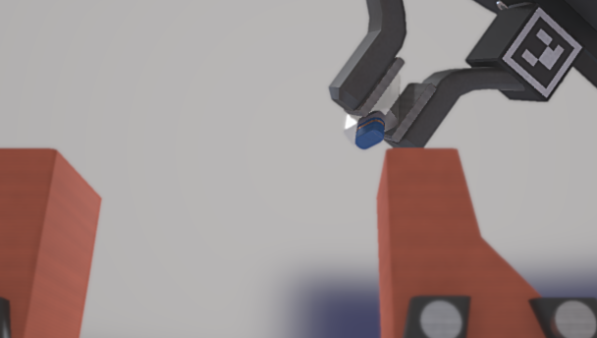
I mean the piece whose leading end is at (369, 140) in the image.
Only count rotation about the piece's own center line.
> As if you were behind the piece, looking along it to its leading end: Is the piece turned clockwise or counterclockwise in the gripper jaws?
counterclockwise

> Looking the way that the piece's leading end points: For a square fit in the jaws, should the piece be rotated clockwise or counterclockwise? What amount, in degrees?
clockwise, 16°
